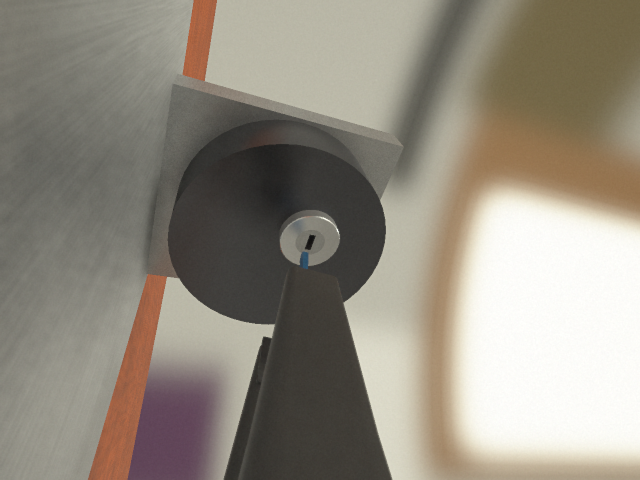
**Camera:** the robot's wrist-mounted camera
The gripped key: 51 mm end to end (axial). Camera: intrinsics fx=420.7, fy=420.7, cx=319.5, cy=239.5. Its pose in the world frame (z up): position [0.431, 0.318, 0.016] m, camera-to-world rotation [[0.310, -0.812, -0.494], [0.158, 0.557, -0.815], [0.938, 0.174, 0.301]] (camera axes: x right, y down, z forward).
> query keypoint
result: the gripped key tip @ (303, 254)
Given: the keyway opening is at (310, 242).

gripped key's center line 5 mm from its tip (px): (303, 261)
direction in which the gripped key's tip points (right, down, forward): [0.00, -0.57, 0.82]
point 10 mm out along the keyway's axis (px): (313, 255)
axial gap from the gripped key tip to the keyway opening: 0.9 cm
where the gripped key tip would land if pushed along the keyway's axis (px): (301, 242)
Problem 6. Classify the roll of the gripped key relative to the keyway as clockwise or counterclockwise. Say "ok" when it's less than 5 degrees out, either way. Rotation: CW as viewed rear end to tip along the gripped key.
ok
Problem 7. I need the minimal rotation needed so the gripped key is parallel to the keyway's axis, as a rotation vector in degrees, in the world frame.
[9, 0, -3]
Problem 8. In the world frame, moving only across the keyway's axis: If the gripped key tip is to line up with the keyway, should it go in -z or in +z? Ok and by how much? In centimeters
+z, 0.4 cm
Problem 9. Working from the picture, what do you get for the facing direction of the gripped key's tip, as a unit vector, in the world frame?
[0.05, -0.99, 0.15]
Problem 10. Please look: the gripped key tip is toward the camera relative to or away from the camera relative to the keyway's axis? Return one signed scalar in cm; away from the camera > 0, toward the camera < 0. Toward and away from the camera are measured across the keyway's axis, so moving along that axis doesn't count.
-0.1
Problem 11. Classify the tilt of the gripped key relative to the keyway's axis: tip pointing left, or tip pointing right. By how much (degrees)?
right, 9 degrees
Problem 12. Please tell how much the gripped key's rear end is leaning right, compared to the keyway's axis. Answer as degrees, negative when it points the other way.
-9
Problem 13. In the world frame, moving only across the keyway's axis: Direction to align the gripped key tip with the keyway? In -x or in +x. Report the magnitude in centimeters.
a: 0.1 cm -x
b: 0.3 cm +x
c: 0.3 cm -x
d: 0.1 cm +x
d
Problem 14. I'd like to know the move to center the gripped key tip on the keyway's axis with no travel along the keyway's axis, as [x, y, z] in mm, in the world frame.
[1.1, 0.0, 3.9]
